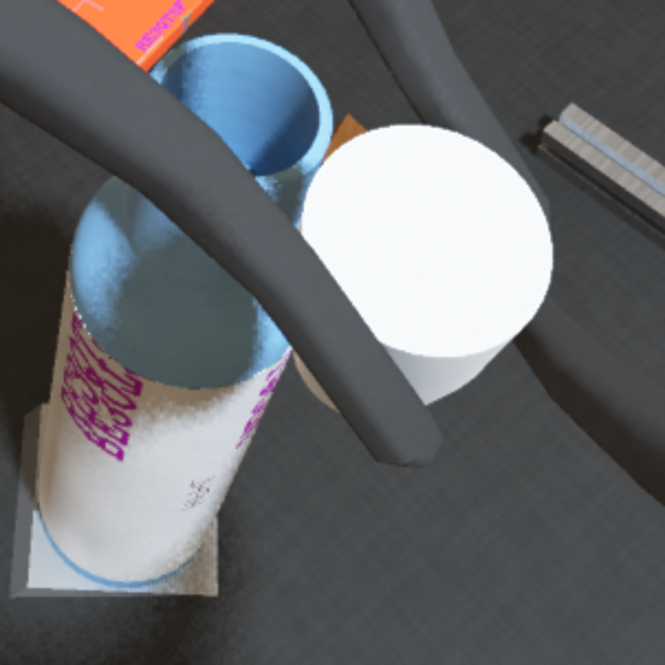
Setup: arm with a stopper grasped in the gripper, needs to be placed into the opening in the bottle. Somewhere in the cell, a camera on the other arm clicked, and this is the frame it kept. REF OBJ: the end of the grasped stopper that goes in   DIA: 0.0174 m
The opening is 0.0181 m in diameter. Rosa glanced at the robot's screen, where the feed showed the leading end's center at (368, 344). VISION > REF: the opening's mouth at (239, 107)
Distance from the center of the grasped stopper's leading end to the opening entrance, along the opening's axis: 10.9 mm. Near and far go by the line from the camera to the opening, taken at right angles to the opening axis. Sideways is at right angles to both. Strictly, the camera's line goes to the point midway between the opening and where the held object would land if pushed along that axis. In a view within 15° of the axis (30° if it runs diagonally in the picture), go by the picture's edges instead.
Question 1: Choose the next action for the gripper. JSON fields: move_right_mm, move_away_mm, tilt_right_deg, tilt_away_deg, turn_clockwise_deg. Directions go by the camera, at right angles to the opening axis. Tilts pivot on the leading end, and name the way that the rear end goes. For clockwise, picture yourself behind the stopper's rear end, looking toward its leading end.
{"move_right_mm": -19.9, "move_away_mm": 27.1, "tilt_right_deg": 1, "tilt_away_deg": 6, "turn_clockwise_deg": 0}
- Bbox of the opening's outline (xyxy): [157, 41, 320, 177]
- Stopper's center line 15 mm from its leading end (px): (405, 275)
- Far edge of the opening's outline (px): (265, 48)
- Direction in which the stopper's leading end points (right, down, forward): [-0.08, 0.56, 0.83]
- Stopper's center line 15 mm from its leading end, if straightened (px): (414, 261)
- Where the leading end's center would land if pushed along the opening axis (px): (340, 395)
